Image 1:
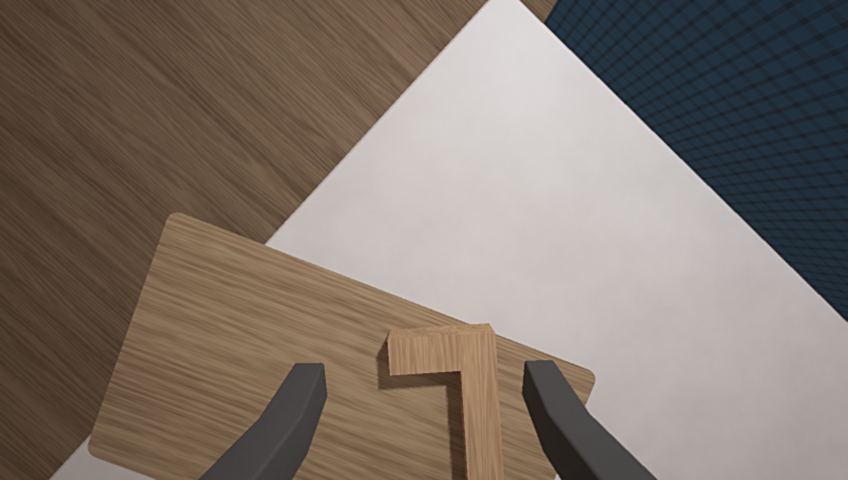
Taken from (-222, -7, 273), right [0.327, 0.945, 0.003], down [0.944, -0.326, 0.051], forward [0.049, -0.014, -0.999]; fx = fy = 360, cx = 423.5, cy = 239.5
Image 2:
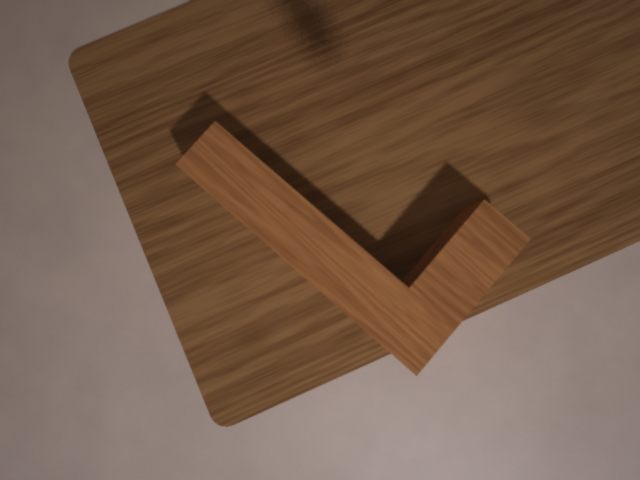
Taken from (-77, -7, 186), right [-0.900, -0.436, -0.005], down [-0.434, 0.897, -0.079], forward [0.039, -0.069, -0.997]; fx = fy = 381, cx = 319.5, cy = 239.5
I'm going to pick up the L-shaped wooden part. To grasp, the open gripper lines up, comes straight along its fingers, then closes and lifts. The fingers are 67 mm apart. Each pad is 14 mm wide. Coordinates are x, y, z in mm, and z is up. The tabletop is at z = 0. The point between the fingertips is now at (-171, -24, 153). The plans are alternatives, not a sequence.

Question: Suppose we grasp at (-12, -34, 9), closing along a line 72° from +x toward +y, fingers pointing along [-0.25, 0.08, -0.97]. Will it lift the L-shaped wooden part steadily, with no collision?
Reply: Yes

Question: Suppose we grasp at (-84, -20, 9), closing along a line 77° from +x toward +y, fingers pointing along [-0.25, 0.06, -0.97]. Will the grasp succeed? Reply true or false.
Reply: true

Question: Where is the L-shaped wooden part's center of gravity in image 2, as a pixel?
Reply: (352, 251)

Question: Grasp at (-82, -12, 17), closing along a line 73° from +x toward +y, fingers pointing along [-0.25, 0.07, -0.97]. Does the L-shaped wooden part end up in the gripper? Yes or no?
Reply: Yes

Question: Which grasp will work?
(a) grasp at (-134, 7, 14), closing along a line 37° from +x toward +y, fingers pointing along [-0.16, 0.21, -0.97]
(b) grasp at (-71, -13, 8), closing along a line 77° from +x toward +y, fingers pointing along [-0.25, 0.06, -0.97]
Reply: (b)

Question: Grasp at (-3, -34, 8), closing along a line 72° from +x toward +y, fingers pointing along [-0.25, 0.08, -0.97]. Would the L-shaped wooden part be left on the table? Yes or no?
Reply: No
